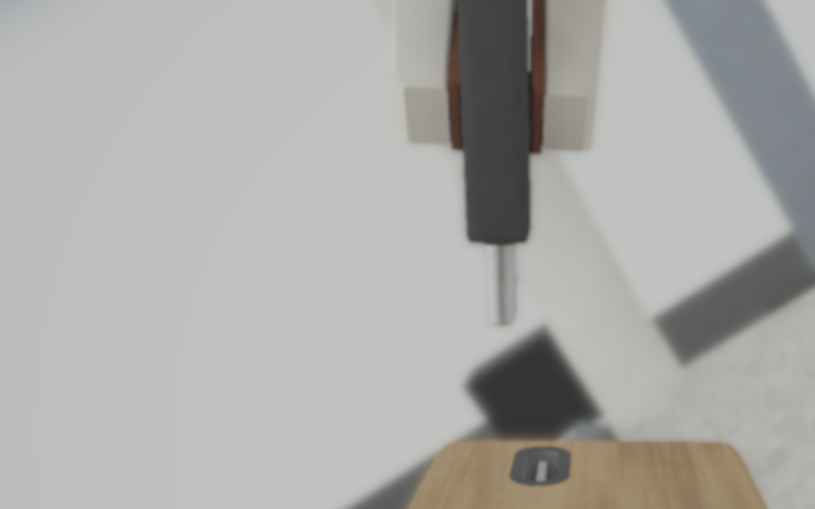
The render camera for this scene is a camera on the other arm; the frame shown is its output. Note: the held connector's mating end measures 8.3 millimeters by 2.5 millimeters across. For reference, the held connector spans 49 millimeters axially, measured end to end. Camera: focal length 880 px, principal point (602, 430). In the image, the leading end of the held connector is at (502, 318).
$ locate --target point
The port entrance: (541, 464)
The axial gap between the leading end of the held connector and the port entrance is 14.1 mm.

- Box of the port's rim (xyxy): [522, 450, 559, 481]
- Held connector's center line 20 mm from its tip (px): (496, 76)
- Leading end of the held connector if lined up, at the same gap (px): (539, 317)
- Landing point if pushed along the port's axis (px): (506, 467)
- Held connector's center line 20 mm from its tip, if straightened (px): (496, 77)
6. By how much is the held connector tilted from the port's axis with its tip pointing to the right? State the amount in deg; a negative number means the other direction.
0
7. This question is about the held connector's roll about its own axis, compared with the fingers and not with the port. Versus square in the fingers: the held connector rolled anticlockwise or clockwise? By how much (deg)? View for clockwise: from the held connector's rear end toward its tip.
Clockwise, 2 deg
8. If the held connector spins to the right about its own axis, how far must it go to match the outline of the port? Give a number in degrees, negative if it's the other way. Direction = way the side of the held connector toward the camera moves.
-3
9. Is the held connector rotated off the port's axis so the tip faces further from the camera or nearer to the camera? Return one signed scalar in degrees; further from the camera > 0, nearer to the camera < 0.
0
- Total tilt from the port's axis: 0 deg
